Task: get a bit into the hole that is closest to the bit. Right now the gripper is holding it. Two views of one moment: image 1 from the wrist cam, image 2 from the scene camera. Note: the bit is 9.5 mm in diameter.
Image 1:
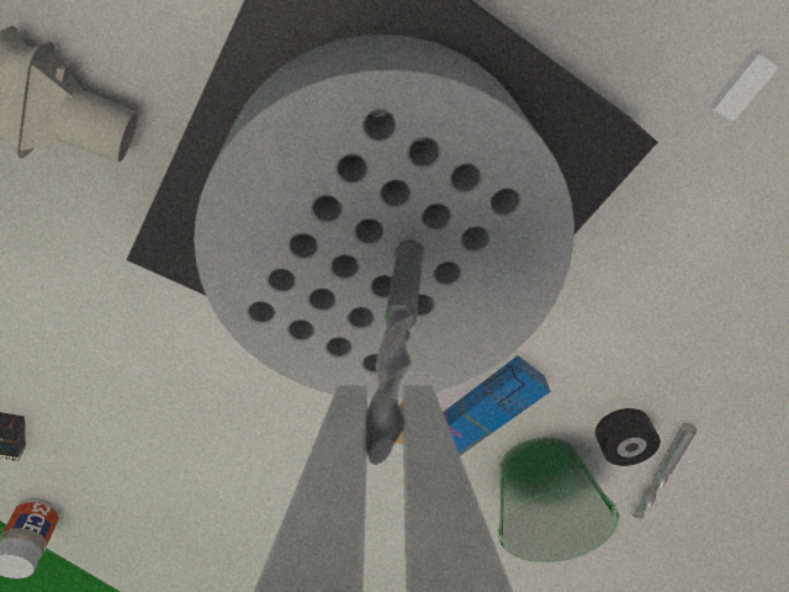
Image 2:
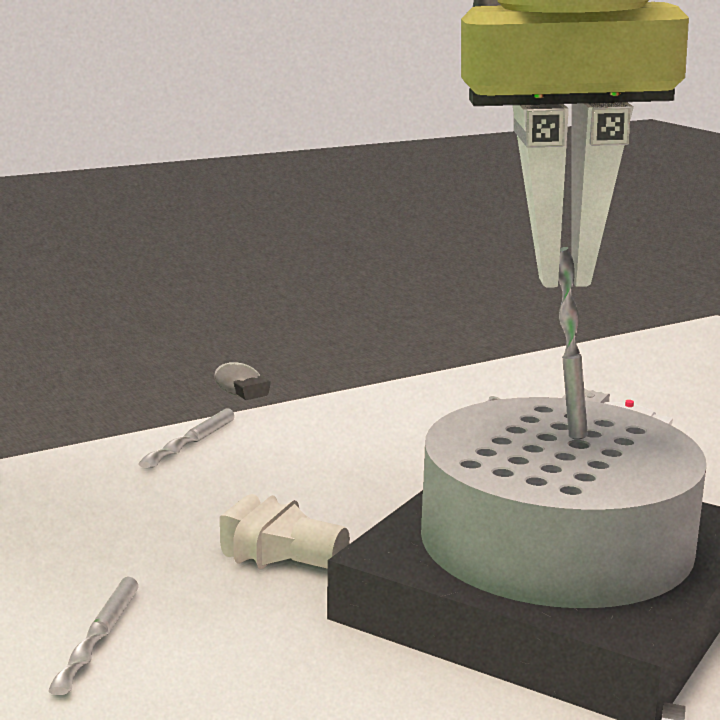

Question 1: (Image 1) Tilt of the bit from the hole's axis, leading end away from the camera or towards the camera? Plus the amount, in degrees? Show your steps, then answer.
Leading end at [410, 252]
50 mm back along its center line: [398, 332]
If it were straight, that would be at [423, 341]
The difference has a component of 10.4 px towards the camera
At about 2.71 px/mm, that's 10.4 / 2.71 = 3.8 mm
Its rear end leans asin(3.8 / 50) = 4° that way, so its leading end points away from the camera
Final answer: away, 4 degrees

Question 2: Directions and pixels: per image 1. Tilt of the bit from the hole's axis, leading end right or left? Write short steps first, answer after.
Leading end at [410, 252]
50 mm back along its center line: [398, 332]
If it were straight, that would be at [423, 341]
The difference has a component of 23.3 px left
At about 3.48 px/mm, that's 23.3 / 3.48 = 6.7 mm
Its rear end leans asin(6.7 / 50) = 8° that way, so its leading end points right
Final answer: right

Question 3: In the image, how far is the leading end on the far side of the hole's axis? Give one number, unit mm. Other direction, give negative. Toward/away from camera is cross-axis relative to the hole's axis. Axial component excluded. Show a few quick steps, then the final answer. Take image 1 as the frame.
Image 1: leading end at [410, 252], hole at [409, 253]
Image 2: leading end at [578, 436], hole at [579, 444]
Let g be the gap along the axis, d the offset away from image 1's camera, and s the offset to the right in image 1
s ≈ 0.2 mm
In image 1 it looks -0.4 mm out along the axis: 0.52 g + 0.86 d = -0.4
In image 2 it looks 3.7 mm out along the axis: 0.92 g - 0.36 d + 0.14 s = 3.7
Solving: g = 3.1 mm, d = -2.3 mm
Final answer: -2.3
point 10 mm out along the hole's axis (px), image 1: [411, 268]
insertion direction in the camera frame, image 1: [-0.05, -0.58, 0.82]
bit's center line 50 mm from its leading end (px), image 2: [570, 340]
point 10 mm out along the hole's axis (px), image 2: [580, 425]
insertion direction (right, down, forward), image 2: [-0.02, 0.94, 0.34]
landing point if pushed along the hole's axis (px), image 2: [577, 442]
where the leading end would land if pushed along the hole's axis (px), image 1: [409, 248]
